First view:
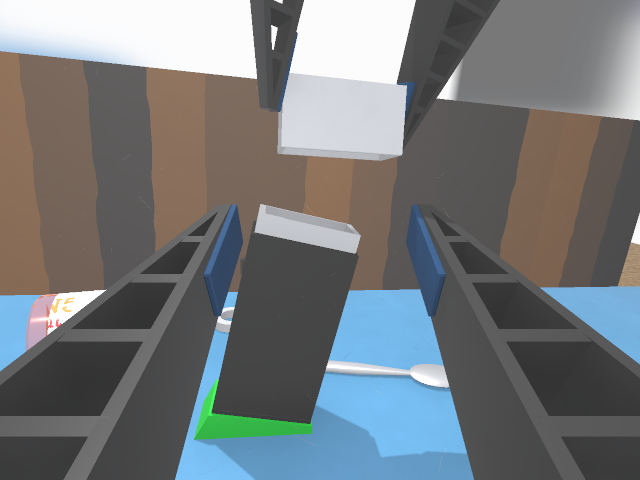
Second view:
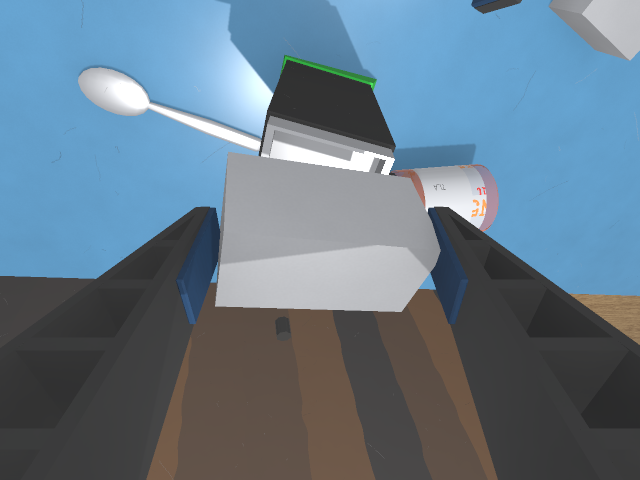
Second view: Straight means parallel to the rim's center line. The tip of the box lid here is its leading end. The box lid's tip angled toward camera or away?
toward
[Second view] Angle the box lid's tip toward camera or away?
away
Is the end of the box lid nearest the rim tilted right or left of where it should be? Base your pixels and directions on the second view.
left
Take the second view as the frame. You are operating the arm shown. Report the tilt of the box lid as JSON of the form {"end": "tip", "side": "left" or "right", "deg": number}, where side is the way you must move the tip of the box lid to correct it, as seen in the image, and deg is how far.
{"end": "tip", "side": "right", "deg": 8}
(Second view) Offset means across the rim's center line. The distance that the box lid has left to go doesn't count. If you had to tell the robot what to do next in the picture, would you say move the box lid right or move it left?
I'd say move it right.
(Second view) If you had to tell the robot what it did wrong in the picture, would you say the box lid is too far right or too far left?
I'd say it's too far left.
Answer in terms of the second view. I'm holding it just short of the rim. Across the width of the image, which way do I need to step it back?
To the right.
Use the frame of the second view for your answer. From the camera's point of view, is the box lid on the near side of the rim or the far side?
The near side.
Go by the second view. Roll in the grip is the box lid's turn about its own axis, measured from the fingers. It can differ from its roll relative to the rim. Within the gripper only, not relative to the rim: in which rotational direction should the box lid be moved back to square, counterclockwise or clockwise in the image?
Counterclockwise
